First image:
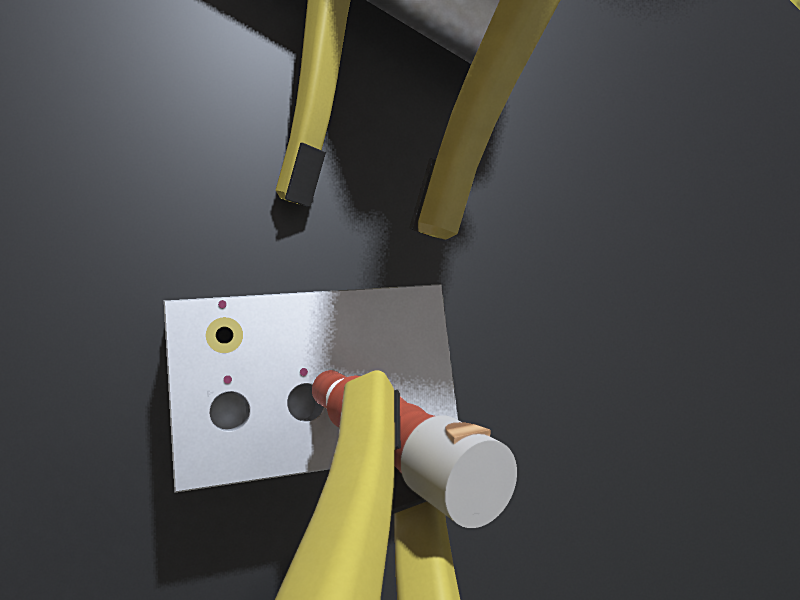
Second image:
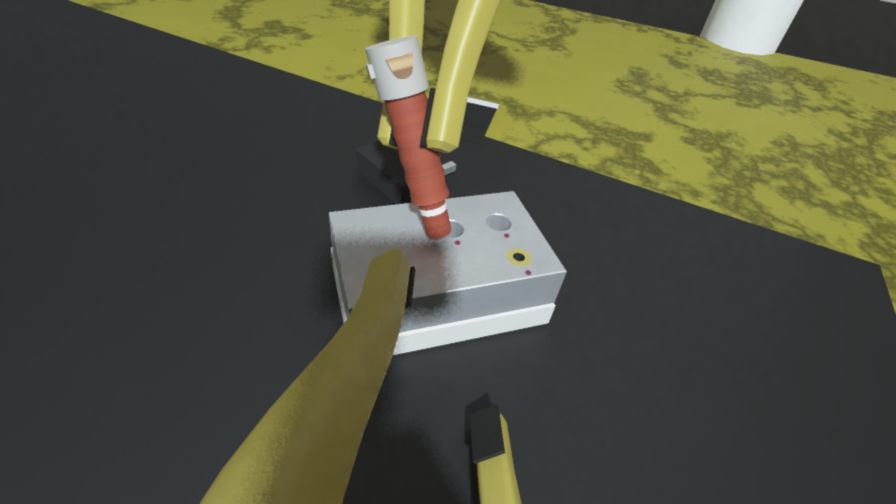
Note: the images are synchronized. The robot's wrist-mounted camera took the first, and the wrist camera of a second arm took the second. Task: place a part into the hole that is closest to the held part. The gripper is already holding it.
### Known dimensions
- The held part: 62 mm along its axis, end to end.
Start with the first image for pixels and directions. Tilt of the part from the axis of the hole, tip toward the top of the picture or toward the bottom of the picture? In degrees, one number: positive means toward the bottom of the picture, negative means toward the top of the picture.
-17

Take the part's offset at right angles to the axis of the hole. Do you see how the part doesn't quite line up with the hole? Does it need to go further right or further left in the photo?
It needs to go further left.

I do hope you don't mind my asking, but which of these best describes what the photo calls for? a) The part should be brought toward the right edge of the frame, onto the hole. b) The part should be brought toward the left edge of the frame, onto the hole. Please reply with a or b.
b

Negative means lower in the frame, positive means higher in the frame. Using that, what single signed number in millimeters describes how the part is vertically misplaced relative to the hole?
+3.8 mm

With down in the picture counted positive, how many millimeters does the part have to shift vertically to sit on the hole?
3.8 mm

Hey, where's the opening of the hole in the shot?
[306, 402]

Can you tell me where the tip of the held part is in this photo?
[327, 387]

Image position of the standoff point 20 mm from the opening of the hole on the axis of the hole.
[320, 401]

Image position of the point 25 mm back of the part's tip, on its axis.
[375, 417]

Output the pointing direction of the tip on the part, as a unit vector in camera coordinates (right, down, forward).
[-0.52, -0.14, 0.85]

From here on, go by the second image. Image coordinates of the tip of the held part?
[439, 232]

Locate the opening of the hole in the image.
[450, 228]

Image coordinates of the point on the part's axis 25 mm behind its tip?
[422, 164]

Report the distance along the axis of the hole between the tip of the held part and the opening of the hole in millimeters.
1.8 mm

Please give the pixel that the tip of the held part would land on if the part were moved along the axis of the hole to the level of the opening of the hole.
[438, 236]

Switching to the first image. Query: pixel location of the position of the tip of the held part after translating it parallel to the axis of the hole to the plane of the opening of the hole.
[326, 387]

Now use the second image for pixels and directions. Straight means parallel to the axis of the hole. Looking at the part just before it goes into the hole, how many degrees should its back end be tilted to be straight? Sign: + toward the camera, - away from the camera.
+13°

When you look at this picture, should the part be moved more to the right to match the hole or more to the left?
right

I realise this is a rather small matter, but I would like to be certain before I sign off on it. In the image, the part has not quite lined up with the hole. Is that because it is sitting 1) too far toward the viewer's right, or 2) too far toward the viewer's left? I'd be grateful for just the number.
2
